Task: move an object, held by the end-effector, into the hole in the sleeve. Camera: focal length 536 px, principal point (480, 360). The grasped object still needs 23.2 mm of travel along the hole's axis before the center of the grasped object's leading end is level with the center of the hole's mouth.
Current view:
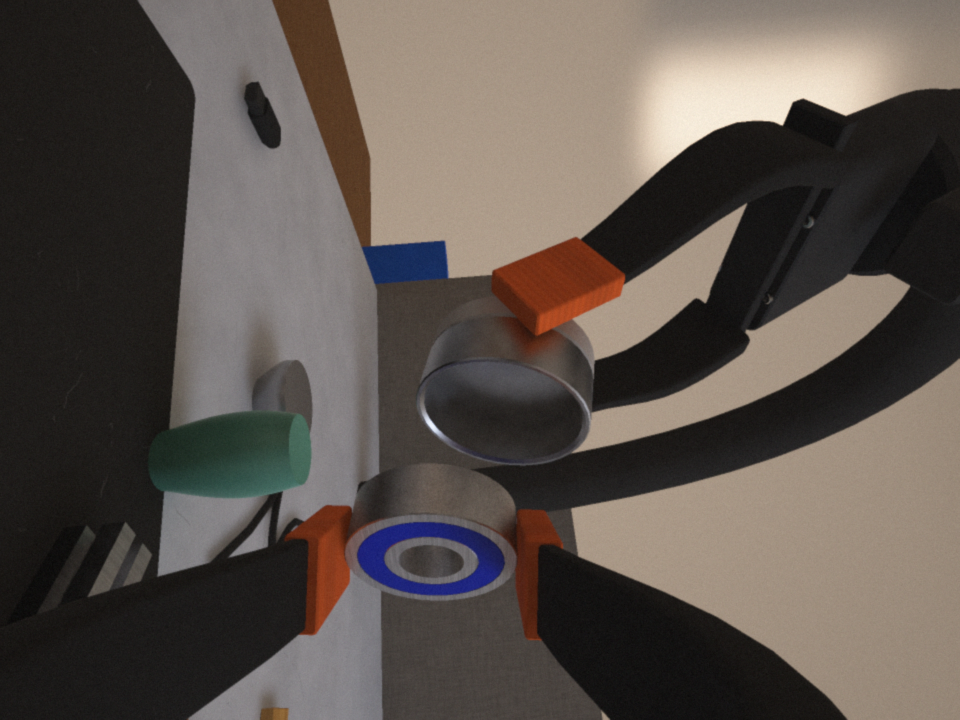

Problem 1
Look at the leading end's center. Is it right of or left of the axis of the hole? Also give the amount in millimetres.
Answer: 11.6 mm left
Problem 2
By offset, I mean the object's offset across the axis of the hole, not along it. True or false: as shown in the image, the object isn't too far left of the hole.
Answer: False
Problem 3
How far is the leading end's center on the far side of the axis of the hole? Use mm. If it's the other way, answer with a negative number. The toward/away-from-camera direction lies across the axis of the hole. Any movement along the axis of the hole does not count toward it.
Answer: 15.9
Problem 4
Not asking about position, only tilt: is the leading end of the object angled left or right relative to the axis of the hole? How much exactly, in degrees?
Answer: 9° left
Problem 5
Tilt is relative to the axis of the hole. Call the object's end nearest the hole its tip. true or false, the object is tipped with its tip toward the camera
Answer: false
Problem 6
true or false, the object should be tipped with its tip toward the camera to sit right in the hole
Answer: true
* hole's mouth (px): (501, 418)
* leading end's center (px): (435, 513)
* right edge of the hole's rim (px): (579, 435)
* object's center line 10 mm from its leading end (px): (432, 548)
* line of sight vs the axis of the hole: 55°
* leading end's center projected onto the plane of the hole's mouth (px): (453, 440)
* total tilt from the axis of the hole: 12°
